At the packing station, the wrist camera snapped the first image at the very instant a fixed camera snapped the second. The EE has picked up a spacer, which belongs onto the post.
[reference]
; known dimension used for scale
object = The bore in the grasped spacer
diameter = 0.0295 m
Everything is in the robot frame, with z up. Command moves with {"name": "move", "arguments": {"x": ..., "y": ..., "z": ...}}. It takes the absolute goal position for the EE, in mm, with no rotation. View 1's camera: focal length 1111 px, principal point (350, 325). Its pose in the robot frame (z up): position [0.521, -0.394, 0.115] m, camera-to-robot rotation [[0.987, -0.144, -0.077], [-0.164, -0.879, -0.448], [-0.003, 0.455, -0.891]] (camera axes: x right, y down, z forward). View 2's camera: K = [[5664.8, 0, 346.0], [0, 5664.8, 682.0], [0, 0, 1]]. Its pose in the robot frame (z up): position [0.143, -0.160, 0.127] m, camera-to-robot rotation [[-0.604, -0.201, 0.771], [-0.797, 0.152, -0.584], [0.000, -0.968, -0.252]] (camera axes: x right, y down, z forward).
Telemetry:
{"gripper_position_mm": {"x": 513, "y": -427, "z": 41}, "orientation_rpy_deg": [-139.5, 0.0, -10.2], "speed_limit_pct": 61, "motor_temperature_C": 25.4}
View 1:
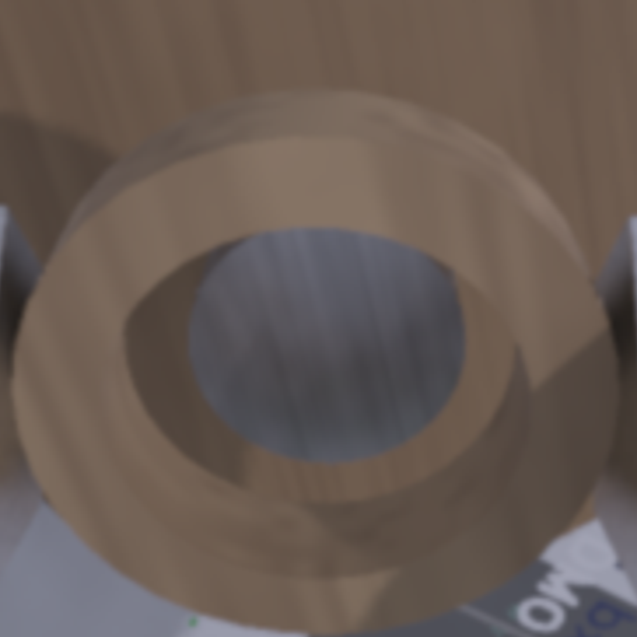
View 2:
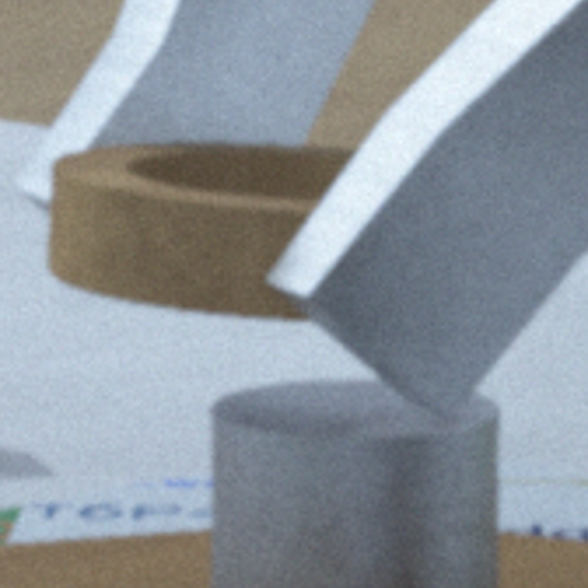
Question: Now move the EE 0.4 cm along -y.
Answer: {"name": "move", "arguments": {"x": 513, "y": -431, "z": 41}}
